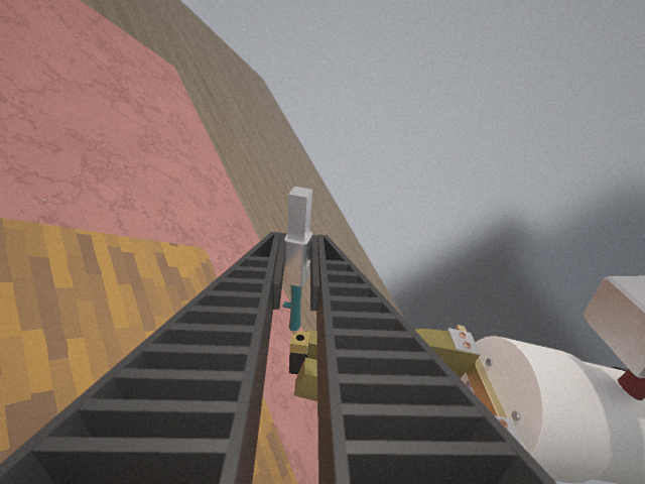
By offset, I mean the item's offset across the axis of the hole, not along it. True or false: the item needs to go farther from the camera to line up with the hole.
True
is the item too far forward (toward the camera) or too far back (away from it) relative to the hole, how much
too far forward, 5.9 mm
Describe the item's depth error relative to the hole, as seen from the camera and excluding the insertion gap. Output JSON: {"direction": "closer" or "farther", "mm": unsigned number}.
{"direction": "closer", "mm": 5.9}
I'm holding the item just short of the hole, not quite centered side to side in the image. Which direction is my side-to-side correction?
Rightward.
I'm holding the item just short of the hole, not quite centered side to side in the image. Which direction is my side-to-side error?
Leftward.
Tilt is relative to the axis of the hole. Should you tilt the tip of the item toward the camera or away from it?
toward
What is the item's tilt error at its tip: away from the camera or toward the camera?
The tip is off by 2° away from the camera.
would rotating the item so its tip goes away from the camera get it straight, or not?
no
